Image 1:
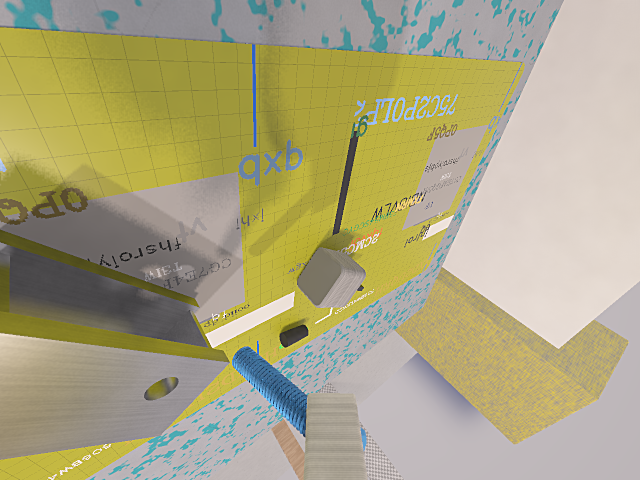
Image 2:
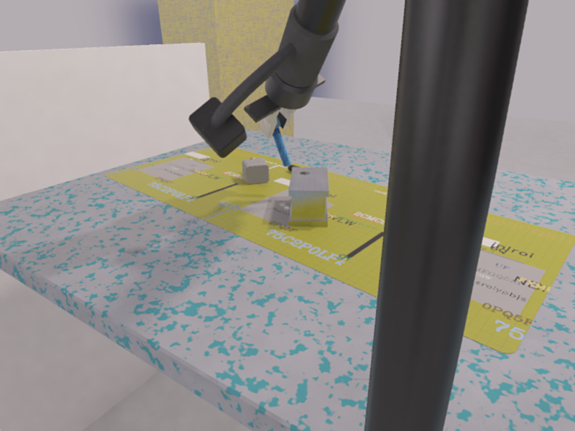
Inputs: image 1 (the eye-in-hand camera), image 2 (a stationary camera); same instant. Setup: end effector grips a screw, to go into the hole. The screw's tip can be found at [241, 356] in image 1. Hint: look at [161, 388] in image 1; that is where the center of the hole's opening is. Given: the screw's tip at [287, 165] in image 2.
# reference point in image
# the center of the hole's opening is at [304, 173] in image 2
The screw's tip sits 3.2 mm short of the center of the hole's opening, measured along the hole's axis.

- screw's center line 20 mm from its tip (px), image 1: [266, 379]
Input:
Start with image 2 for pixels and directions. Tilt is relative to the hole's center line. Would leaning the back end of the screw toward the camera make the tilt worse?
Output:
Yes
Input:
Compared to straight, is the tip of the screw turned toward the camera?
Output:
No
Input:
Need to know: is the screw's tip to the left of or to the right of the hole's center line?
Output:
left
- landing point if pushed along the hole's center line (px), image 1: [239, 352]
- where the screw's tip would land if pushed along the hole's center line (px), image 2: [287, 167]
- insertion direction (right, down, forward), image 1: [-0.61, -0.55, 0.57]
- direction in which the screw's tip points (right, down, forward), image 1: [-0.73, -0.26, 0.63]
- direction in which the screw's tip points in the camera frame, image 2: [0.30, 0.81, 0.50]
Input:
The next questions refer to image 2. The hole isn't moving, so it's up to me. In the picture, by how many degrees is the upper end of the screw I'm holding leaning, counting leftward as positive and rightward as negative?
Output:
17°
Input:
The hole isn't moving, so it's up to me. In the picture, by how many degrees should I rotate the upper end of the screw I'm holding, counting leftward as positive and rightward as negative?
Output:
-17°
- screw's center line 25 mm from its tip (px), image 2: [281, 149]
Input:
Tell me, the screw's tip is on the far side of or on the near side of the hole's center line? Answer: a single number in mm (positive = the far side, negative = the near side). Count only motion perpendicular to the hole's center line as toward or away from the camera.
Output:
+26.2
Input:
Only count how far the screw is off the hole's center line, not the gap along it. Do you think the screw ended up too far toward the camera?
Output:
No
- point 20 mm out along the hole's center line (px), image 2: [304, 158]
